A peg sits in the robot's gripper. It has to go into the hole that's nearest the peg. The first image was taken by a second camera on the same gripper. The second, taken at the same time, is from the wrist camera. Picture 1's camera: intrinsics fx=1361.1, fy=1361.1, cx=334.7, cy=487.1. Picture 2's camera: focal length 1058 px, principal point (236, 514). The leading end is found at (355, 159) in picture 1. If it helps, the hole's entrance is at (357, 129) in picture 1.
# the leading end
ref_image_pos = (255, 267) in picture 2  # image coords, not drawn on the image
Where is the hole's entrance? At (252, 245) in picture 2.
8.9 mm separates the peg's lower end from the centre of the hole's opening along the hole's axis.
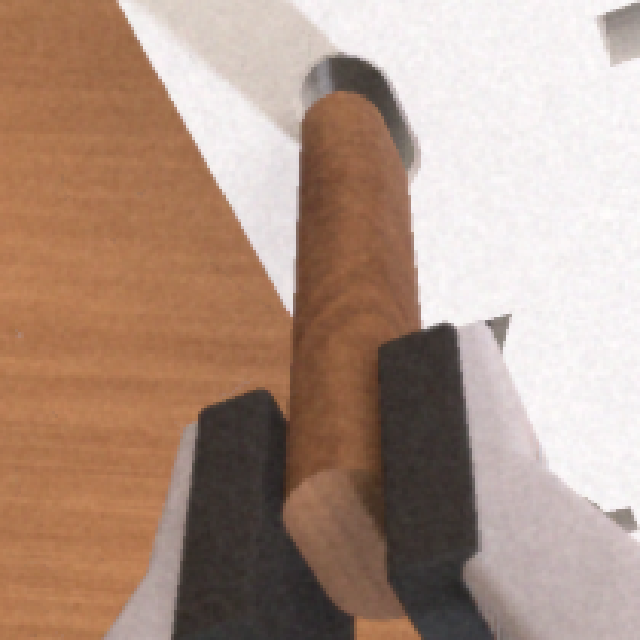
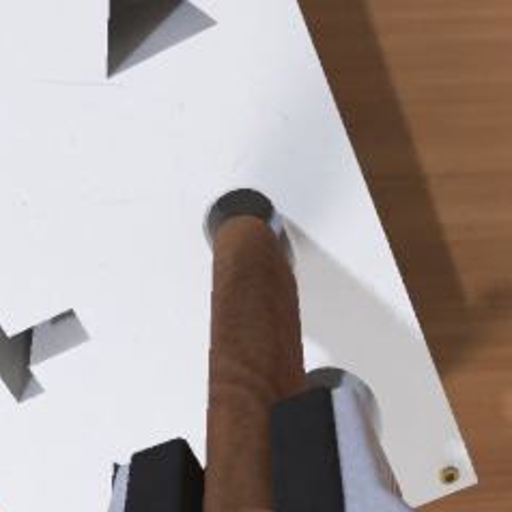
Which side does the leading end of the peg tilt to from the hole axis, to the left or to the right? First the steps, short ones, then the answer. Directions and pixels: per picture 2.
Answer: Leading end at (255, 267)
50 mm back along its center line: (260, 432)
If it were straight, that would be at (295, 419)
The difference has a component of 36.9 px to the left
At about 6.99 px/mm, that's 36.9 / 6.99 = 5.3 mm
Its tail end leans asin(5.3 / 50) = 6° that way, so its leading end points to the right
Answer: Right
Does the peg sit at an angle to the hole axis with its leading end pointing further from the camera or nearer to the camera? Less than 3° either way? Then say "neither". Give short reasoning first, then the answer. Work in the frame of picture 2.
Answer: If it were straight, the peg would be seen about 26° from end-on
It's seen about 28° from end-on
Its tail end leans 28 - 26 = 2° further from the camera, so its leading end points nearer to the camera
Answer: neither
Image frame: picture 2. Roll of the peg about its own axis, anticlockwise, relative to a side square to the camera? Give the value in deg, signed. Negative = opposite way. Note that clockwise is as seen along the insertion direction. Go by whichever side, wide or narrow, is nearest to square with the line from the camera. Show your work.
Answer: Across its leading end, its midline runs from (226, 279) to (285, 255)
Square to the camera, that would run from (223, 268) to (288, 266)
So it's rolled about 22° anticlockwise
Answer: 22
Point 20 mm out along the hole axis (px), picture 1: (344, 203)
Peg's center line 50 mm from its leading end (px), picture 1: (360, 371)
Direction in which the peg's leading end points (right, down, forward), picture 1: [0.00, -0.65, 0.76]
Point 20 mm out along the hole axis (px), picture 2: (265, 294)
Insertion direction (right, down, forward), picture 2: [-0.10, -0.62, 0.78]
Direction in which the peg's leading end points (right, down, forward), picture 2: [0.00, -0.65, 0.76]
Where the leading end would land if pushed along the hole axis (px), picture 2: (250, 246)
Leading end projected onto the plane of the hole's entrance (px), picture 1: (360, 128)
